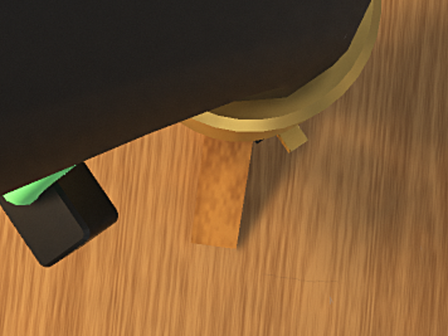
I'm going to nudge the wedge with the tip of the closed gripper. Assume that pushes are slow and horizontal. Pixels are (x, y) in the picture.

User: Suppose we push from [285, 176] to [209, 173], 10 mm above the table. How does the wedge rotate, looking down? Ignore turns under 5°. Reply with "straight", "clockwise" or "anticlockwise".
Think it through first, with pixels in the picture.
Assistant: In the picture, it goes mostly left.
The center of mass is at [225, 155].
The push's line passes below the center of mass.
Pushing left, below the center of mass, turns it clockwise.
Answer: clockwise
